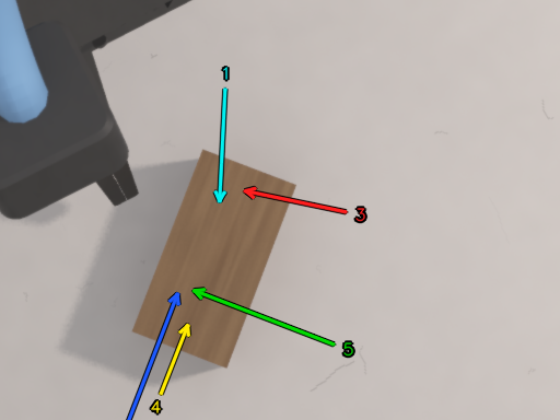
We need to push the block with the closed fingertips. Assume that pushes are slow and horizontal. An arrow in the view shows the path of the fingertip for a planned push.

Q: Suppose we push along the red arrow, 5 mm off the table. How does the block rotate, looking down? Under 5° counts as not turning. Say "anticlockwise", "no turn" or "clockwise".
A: anticlockwise
